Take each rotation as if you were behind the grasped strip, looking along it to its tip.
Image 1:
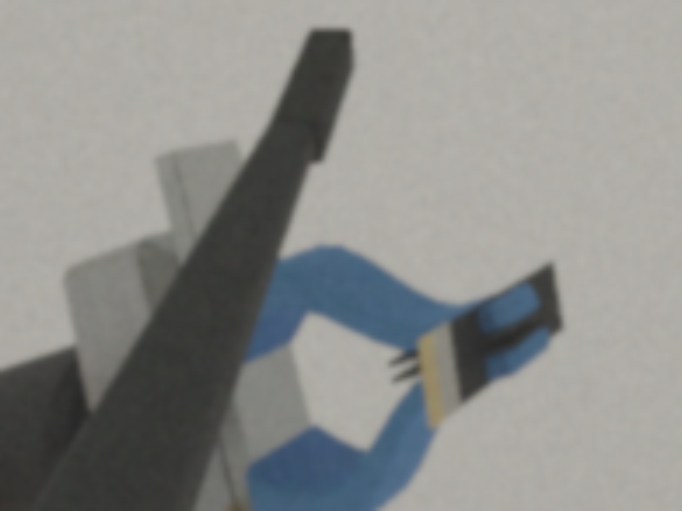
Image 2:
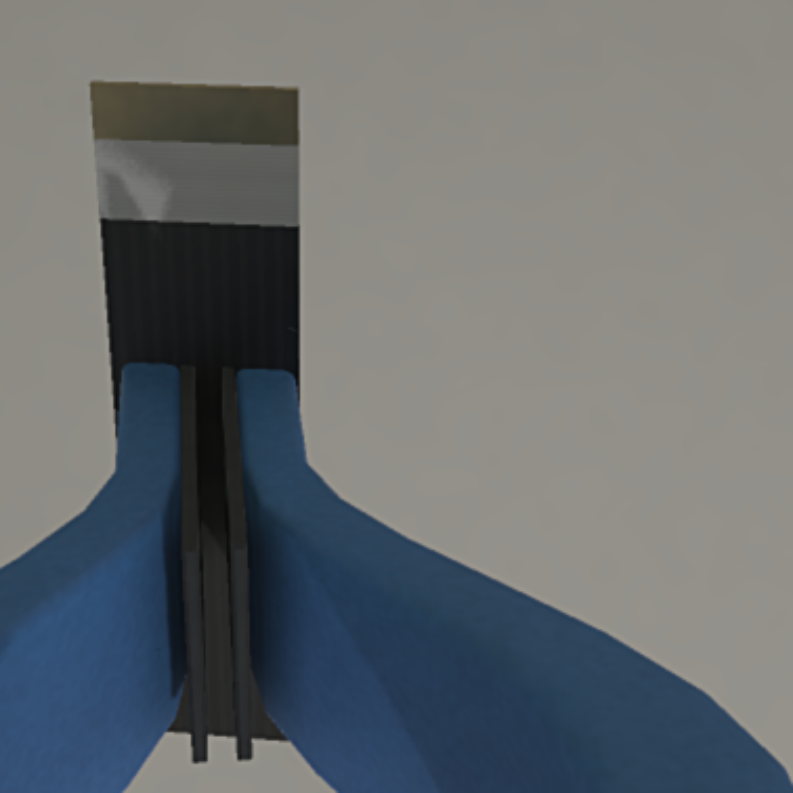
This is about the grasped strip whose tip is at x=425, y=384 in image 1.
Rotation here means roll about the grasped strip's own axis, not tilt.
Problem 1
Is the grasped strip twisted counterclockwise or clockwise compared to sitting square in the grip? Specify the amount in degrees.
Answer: Counterclockwise, 10°
